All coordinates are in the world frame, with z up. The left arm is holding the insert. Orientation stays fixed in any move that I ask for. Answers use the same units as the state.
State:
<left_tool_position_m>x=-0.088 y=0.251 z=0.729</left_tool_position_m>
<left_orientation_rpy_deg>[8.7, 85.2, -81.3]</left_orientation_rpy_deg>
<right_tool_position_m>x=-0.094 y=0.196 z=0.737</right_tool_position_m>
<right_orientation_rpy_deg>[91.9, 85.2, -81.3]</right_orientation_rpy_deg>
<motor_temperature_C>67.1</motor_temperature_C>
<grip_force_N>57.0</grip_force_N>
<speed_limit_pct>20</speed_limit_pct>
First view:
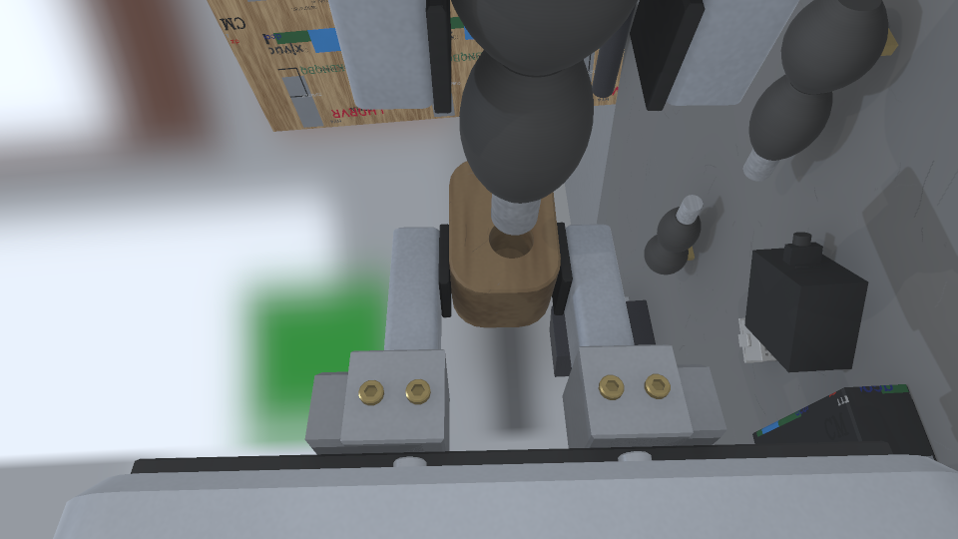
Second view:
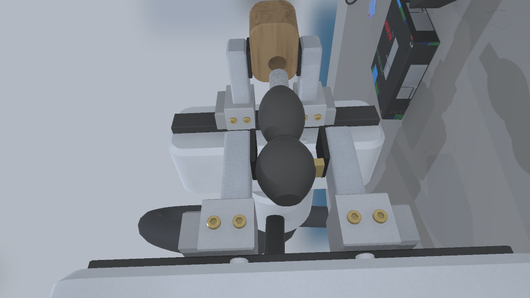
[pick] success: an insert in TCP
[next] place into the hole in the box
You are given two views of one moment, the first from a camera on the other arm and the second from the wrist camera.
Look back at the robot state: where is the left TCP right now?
x=-0.088 y=0.251 z=0.729
